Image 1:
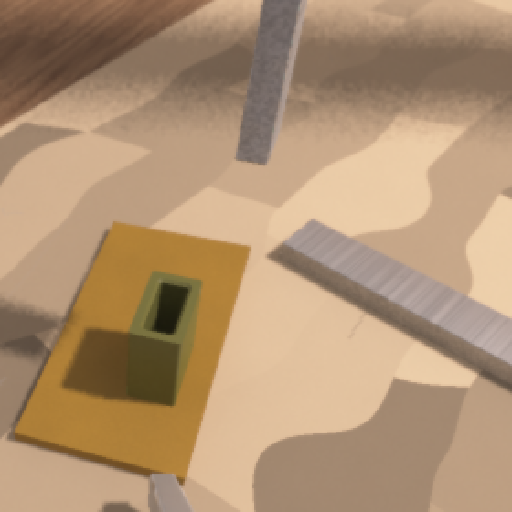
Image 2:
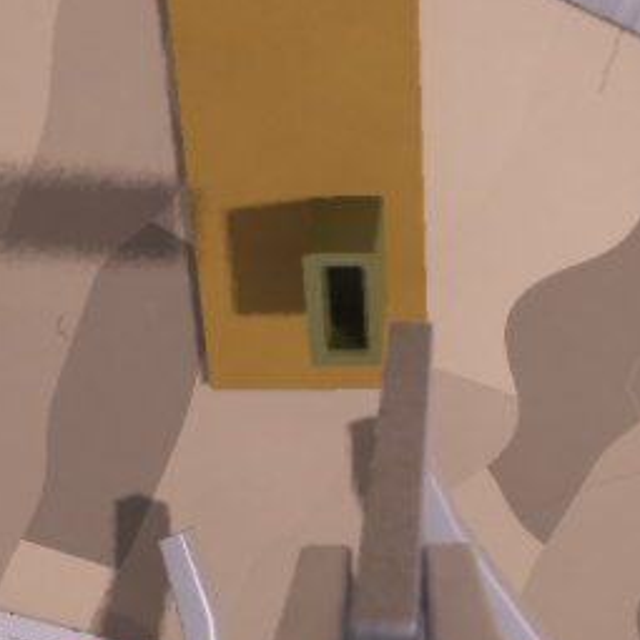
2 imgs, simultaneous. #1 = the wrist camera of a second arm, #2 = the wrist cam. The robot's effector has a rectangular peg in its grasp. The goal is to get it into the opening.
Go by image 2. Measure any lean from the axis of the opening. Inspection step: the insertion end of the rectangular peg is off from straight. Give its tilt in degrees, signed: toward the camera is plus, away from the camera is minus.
-9°
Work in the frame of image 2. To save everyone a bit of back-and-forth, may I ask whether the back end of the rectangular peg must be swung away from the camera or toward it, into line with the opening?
Away
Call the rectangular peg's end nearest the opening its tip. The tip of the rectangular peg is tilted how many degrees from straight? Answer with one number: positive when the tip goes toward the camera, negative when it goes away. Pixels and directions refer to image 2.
-9°
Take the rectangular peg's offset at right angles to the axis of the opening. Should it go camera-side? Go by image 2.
No.
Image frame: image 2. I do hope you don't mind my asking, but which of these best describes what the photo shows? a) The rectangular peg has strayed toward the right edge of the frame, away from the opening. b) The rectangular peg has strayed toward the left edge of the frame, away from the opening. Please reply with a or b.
a
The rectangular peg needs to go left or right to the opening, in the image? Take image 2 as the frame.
Left
